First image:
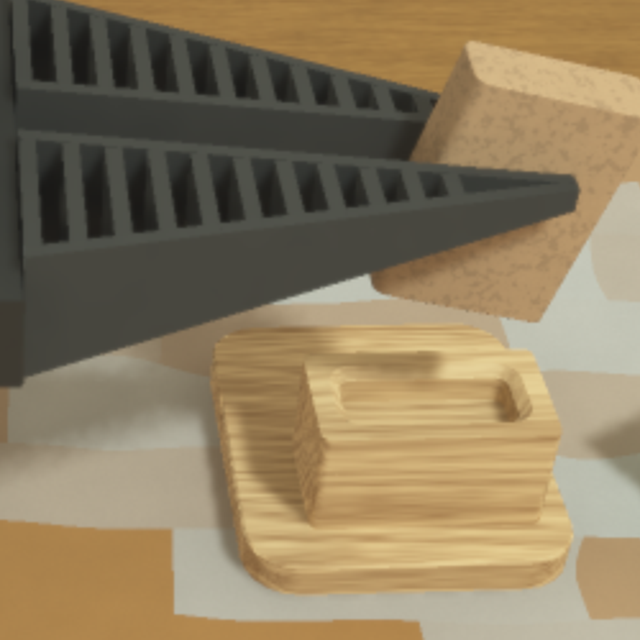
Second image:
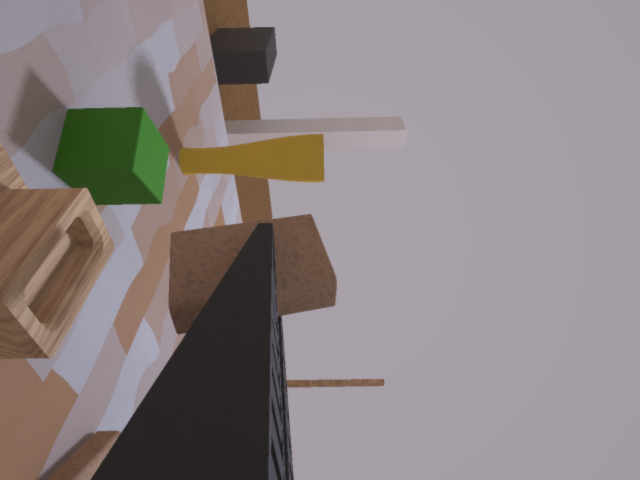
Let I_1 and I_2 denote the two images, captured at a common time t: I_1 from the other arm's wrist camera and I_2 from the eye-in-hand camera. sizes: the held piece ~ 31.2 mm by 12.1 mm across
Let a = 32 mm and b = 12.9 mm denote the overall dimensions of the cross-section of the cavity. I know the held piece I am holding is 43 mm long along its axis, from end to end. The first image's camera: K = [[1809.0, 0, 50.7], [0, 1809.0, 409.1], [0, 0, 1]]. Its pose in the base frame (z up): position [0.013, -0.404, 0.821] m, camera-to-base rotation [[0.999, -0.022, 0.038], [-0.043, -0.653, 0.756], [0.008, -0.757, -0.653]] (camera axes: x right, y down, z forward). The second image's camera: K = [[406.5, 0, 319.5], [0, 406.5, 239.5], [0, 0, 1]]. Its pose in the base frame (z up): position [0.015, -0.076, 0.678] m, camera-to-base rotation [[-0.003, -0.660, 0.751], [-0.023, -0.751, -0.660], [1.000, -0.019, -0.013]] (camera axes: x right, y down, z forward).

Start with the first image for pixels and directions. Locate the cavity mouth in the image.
(430,393)
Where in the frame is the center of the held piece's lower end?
(451,287)
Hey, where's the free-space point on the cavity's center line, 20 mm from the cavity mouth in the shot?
(446,306)
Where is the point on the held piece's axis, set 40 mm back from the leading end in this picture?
(554,95)
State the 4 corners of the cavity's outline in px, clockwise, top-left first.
(338,372), (508,369), (524,414), (349,418)
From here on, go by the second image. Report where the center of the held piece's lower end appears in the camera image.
(174,280)
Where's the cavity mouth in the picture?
(70,266)
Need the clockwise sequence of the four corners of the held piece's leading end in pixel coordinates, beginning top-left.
(170,229), (178,258), (177,338), (167,308)
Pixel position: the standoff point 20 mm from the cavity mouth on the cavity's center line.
(141,265)
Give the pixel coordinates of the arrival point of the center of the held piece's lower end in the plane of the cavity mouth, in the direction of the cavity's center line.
(75,282)
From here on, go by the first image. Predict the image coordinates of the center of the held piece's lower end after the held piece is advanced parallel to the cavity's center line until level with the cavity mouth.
(428,410)
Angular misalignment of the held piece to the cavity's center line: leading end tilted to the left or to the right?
Left
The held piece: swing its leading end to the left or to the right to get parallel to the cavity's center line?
Right
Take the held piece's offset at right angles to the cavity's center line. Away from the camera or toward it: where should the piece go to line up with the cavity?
Away from it
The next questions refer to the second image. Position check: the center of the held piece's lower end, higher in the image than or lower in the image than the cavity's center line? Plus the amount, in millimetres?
Lower, 4 mm
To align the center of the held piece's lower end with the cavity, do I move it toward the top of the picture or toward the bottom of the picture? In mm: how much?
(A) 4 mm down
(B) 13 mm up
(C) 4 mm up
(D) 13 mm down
C
